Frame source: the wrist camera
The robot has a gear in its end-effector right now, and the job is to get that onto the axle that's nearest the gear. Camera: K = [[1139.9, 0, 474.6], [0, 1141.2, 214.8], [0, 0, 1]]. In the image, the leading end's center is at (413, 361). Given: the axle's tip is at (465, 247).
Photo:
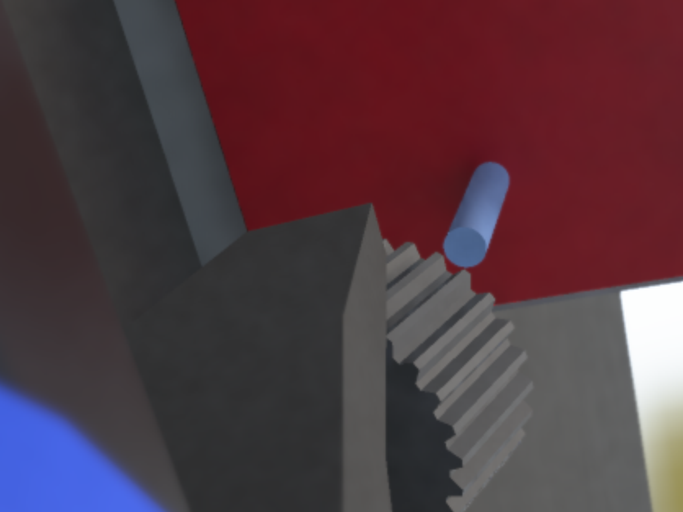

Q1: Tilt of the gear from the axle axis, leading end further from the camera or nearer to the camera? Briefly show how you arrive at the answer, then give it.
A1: Leading end at (413, 361)
10 mm back along its center line: (355, 414)
If it were straight, that would be at (392, 413)
The difference has a component of 18.6 px further from the camera
At about 9.5 px/mm, that's 18.6 / 9.5 = 2.0 mm
Its tail end leans asin(2.0 / 10) = 12° that way, so its leading end points nearer to the camera
=> Nearer
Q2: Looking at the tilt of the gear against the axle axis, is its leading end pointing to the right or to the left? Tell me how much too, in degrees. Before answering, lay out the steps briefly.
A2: Leading end at (413, 361)
10 mm back along its center line: (355, 414)
If it were straight, that would be at (392, 413)
The difference has a component of 34.7 px to the left
At about 11.13 px/mm, that's 34.7 / 11.13 = 3.1 mm
Its tail end leans asin(3.1 / 10) = 18° that way, so its leading end points to the right
=> Right, 18°
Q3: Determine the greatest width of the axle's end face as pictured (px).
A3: 43 px
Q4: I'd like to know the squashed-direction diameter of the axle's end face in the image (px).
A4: 39 px
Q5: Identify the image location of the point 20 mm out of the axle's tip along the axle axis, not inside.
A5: (437, 318)
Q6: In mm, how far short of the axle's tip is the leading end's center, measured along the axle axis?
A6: 30.7 mm
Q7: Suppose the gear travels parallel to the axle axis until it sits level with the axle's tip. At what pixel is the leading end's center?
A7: (460, 243)
